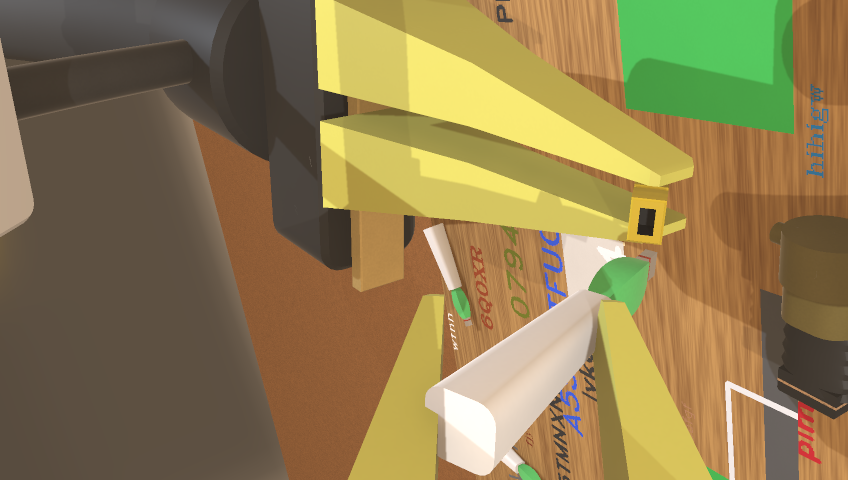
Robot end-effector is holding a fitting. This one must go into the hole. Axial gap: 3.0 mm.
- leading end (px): (650, 261)
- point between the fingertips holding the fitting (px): (520, 318)
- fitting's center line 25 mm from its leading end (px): (593, 312)
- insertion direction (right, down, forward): [0.29, -0.39, 0.88]
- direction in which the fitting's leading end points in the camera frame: [0.58, -0.32, 0.74]
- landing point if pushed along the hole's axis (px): (651, 255)
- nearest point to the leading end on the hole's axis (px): (645, 227)

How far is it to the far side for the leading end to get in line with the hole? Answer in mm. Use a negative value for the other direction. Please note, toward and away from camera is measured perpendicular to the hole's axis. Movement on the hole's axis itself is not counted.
-6.9

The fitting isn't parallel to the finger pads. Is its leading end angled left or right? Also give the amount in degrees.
32.8 degrees right

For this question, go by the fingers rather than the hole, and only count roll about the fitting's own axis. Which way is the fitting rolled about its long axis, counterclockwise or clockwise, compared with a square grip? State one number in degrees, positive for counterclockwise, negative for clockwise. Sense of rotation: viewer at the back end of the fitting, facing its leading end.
0.0

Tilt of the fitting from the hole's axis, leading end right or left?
right
